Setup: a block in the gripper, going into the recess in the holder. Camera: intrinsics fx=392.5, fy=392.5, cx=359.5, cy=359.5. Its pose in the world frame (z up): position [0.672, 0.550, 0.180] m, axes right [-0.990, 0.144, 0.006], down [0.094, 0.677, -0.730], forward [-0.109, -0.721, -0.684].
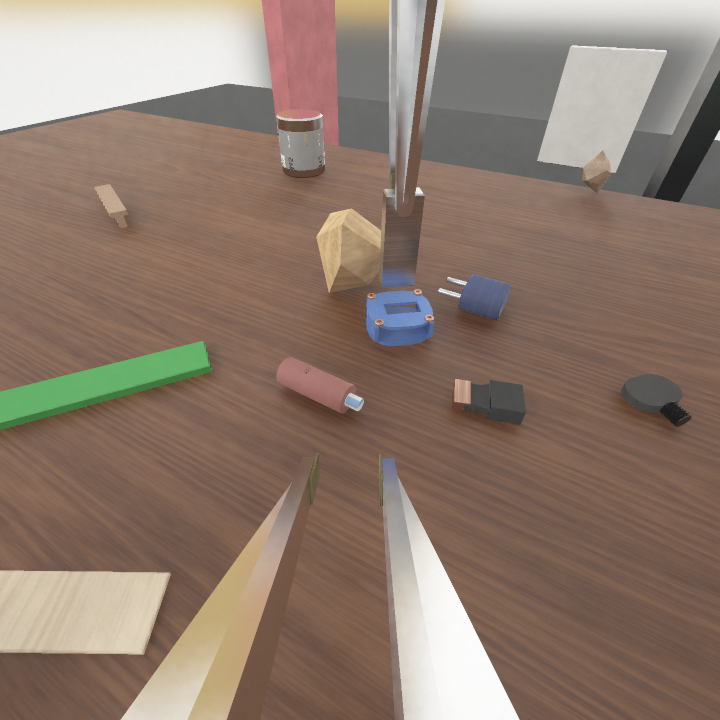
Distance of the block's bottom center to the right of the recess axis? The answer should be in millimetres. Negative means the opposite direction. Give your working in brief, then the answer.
Bottom at [396, 282], recess at [402, 307]
Gap along the axis ≈ 9.1 mm
Pushed straight in, it lands at [395, 293]
Its miss has a component of 8.1 px left
Scale that way ≈ 1.38 px/mm
Offset = 8.1 / 1.38 = 5.9 mm
So: -5.9

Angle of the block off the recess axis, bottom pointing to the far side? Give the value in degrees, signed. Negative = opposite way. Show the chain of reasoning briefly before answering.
If it were straight, the block would be seen about 58° from end-on
It's seen about 58° from end-on
Its upper end leans 58 - 58 = 0°
So: 0

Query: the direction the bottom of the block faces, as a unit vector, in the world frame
[0.00, 0.00, -1.00]

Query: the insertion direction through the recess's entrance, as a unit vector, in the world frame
[0.00, 0.00, -1.00]

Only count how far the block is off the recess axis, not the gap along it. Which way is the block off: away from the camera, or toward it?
away

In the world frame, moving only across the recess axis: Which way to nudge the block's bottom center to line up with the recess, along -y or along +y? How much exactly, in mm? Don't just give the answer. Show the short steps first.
Move right ≈ 5.9 mm, along [-0.96, 0.26, 0.00]
Move to the far side ≈ -17.6 mm, along [-0.26, -0.96, 0.00]
y: 5.9 × 0.26 + -17.6 × -0.96 = 18.4 mm
So: 18.4 mm +y

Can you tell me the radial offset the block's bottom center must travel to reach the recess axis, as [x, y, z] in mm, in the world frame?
[-1.0, 18.5, 0.0]

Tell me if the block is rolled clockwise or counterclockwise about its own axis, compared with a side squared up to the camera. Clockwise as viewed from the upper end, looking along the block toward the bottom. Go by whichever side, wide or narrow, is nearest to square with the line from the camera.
counterclockwise

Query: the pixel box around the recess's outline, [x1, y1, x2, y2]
[383, 301, 421, 314]

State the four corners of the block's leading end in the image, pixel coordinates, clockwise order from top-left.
[380, 280], [409, 278], [412, 285], [382, 287]

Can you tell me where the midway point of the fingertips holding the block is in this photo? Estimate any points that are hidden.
[400, 209]

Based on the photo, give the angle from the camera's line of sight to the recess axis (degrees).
55

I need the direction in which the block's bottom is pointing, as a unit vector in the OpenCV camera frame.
[-0.01, 0.73, 0.68]

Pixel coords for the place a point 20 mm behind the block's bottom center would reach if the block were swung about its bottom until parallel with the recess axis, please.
[398, 257]
